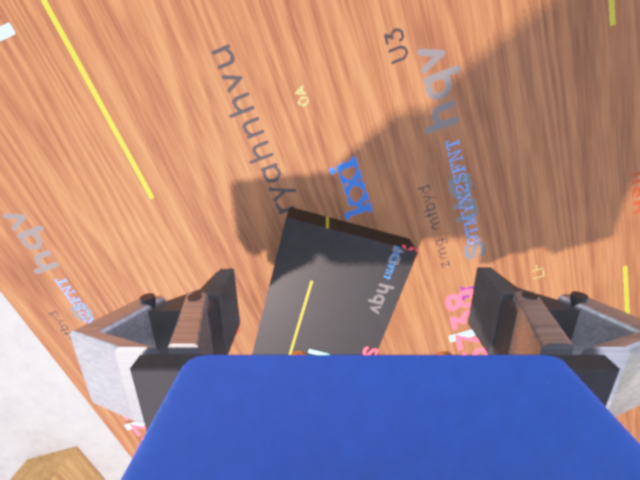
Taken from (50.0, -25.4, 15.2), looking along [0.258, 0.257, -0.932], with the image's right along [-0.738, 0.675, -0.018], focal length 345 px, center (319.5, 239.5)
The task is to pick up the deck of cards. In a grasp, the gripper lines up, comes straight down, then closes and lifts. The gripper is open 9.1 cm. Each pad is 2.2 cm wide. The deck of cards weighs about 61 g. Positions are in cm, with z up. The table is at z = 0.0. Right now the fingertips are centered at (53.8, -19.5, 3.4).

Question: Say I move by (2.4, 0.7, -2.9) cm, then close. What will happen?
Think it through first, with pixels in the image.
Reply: Open fingertips: (229, 304) and (414, 303)
Their height above the table: 0.5 cm
Way in: clear.
The fingers overlap it by 1.1 cm from their tips.
Width at the pads: 6.5 cm
Once gripped, the pads press on it about 15° from head-on.
Weight: about 61 g
Center of mass: (326, 305), 0.1 cm horizontally from the middle of where it's gripped
The pads can hold that.
Answer: It's held firmly, and lifts cleanly.
